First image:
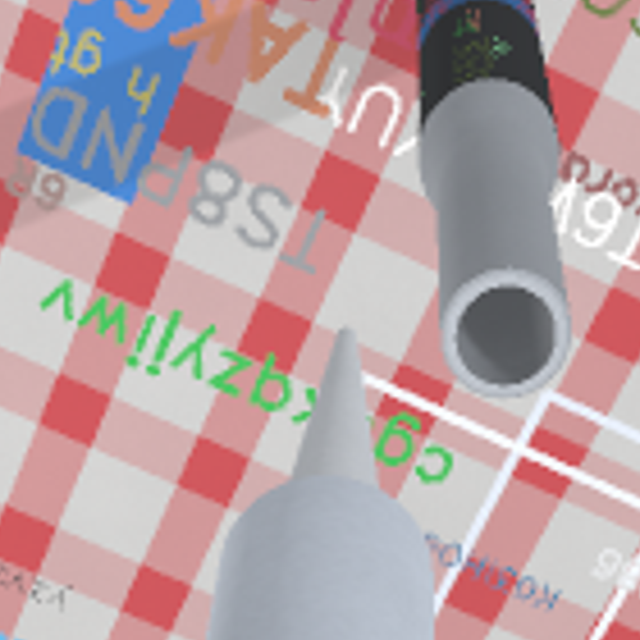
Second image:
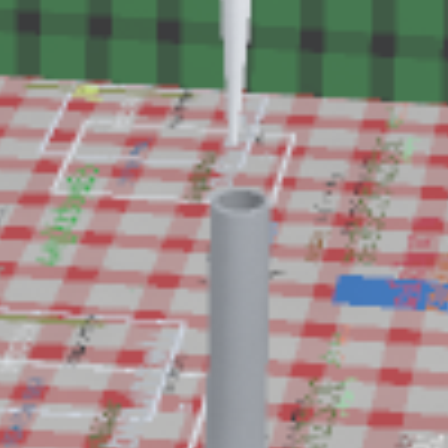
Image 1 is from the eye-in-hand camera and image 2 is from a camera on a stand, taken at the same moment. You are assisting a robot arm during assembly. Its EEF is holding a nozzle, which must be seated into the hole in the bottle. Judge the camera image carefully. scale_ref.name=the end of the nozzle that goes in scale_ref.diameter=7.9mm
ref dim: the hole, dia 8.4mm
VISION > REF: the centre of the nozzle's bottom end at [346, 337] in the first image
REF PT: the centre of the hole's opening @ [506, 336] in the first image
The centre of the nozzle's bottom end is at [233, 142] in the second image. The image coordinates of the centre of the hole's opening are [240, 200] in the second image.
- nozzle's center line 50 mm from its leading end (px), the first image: [323, 603]
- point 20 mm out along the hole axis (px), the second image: [242, 97]
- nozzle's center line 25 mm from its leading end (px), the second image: [235, 8]
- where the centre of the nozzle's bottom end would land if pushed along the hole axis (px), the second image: [231, 234]
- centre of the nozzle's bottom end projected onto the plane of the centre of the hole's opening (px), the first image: [351, 269]
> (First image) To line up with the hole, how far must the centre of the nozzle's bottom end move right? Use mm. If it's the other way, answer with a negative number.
12.7
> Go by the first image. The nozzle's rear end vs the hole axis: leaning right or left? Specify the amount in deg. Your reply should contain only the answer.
0 degrees
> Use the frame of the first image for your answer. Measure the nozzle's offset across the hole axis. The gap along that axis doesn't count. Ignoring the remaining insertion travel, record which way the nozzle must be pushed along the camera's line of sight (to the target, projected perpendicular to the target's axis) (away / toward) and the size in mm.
Away, 6.1 mm
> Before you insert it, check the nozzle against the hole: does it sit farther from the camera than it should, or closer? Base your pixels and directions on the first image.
Closer
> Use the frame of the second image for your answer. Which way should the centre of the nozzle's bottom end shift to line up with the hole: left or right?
right
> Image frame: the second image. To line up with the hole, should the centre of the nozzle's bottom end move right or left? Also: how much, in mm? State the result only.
right, 1.6 mm
